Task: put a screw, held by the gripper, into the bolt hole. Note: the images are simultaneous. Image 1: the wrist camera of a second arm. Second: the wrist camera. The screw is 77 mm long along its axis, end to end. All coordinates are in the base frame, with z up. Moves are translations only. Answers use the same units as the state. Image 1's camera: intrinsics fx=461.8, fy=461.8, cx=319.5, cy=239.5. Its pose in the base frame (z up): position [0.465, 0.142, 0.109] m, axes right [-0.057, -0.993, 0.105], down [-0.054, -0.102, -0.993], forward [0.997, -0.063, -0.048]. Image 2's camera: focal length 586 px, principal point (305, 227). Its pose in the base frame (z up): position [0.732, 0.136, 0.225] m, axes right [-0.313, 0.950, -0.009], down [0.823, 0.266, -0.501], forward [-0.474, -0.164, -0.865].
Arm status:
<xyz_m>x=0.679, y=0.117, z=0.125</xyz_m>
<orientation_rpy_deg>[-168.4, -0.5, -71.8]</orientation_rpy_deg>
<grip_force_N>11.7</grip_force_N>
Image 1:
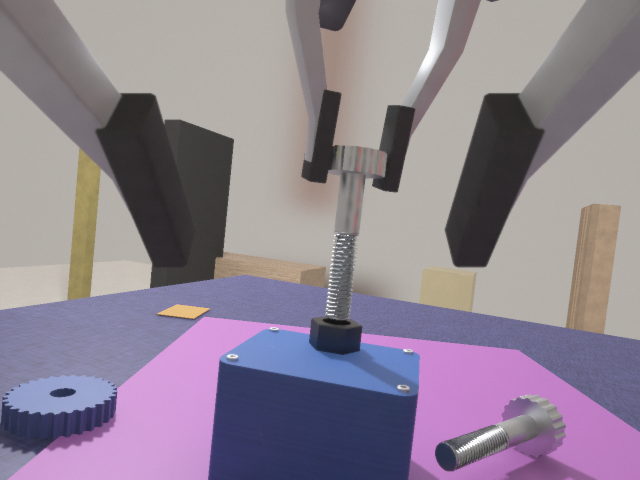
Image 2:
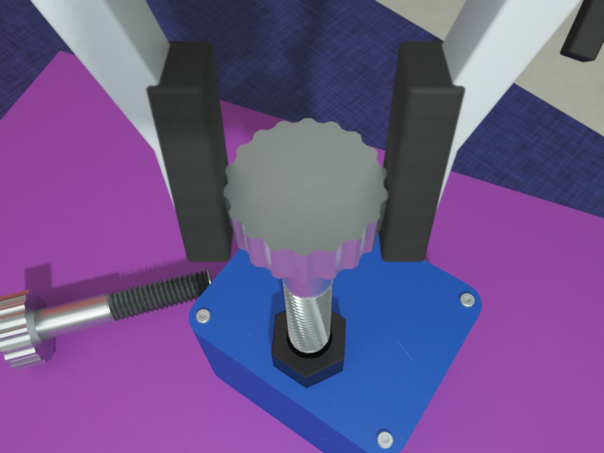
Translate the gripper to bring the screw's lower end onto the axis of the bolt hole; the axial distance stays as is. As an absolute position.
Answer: x=0.679, y=0.117, z=0.125
